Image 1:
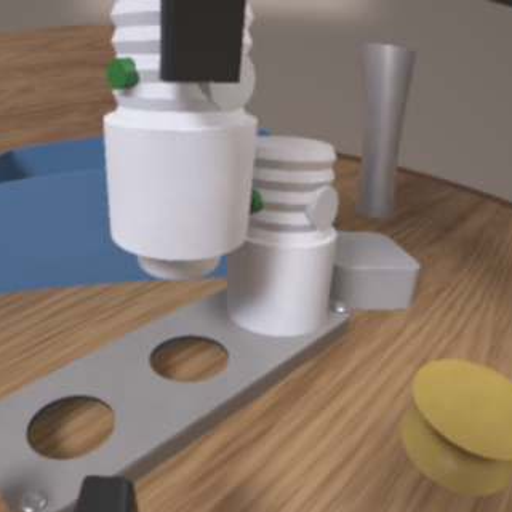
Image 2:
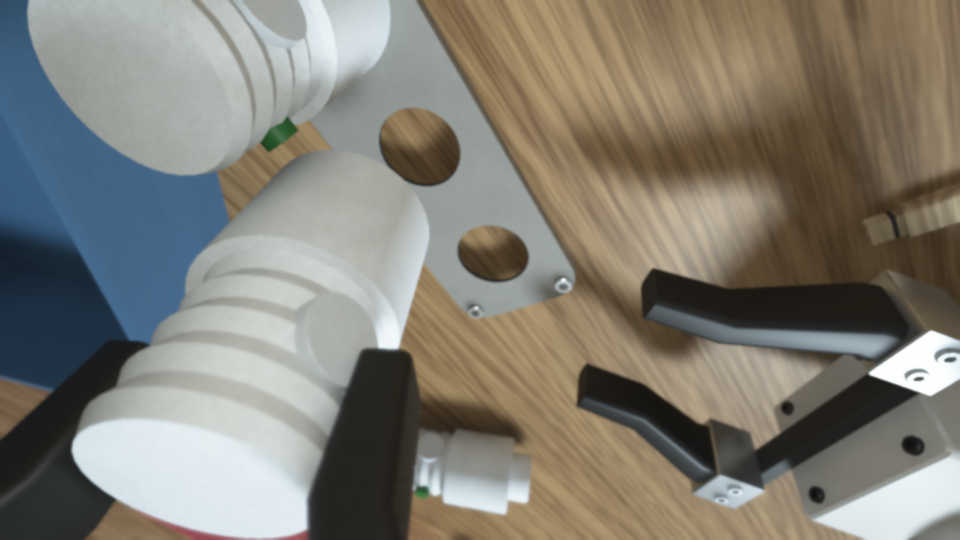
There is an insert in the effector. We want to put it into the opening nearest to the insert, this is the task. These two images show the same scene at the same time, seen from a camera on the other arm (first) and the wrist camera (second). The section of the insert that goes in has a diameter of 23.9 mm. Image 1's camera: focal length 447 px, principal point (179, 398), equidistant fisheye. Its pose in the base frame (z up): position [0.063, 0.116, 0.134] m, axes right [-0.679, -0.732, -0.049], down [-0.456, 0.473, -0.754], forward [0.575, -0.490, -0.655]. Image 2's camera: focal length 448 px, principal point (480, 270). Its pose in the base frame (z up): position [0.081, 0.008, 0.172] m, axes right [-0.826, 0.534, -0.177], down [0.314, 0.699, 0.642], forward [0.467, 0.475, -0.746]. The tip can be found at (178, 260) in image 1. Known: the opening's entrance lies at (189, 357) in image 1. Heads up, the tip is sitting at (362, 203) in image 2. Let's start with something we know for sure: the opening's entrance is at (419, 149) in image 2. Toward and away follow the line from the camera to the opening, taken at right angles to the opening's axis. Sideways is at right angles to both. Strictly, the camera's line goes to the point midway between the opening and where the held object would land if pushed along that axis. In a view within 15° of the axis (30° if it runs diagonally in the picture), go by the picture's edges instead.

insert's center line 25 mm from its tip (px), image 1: (179, 180)
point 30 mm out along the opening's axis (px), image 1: (185, 271)
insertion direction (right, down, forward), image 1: [0.05, 0.75, 0.66]
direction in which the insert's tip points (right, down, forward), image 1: [-0.01, 0.69, 0.72]
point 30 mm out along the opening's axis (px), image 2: (386, 201)
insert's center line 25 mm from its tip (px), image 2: (328, 262)
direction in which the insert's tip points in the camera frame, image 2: [0.08, -0.62, 0.78]
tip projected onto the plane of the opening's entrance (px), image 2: (399, 150)
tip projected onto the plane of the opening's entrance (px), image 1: (183, 346)

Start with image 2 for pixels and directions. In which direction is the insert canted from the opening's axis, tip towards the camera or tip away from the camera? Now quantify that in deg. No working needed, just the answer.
5 degrees away

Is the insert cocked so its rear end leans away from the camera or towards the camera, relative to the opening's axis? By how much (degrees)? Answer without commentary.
5 degrees towards

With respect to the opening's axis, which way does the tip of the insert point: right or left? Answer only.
left

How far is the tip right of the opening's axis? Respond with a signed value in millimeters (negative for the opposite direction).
-4.8

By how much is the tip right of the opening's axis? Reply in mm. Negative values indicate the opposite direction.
-4.8

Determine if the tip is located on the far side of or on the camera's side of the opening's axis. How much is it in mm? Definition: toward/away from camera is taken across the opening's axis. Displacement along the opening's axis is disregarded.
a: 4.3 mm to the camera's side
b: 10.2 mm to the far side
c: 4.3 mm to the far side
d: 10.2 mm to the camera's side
c

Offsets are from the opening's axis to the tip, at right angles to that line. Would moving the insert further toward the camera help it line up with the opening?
Yes
